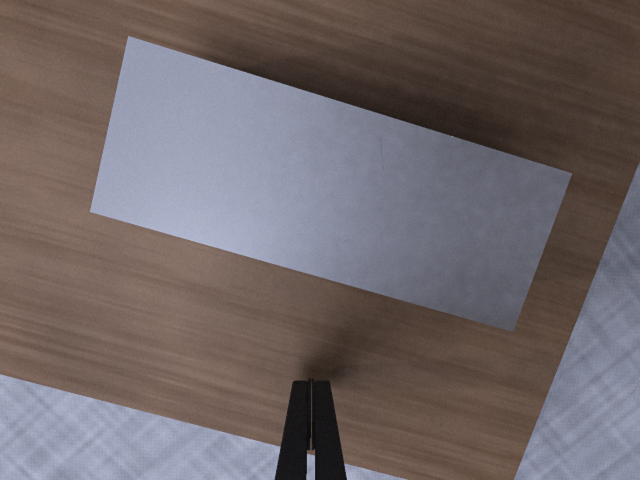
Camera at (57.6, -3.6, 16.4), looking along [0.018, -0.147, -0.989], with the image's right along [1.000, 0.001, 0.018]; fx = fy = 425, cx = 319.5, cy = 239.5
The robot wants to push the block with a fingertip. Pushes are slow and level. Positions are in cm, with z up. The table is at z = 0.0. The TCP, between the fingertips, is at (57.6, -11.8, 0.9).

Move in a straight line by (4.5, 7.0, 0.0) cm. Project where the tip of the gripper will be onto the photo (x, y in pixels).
(432, 211)

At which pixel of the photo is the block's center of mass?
(328, 189)

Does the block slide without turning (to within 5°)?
No

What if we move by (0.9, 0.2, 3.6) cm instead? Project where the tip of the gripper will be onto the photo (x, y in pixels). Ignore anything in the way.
(342, 444)
